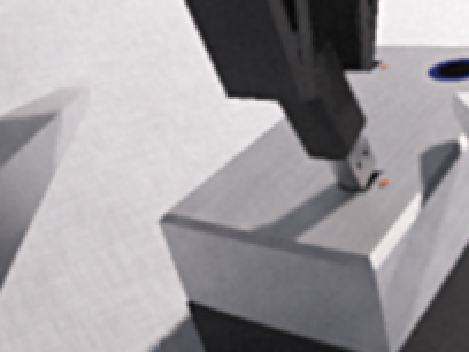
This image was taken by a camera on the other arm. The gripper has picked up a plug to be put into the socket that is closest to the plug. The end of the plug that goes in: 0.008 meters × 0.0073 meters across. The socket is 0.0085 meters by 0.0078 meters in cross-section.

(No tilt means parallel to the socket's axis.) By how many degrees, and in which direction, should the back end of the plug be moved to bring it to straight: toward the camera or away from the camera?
16°, away from the camera
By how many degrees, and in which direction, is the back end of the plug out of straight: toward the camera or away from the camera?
16°, toward the camera
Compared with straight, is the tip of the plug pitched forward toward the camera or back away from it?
The tip is pitched back away from the camera.
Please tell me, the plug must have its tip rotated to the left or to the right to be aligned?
To the left.
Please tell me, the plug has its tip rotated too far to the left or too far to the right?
Too far to the right.
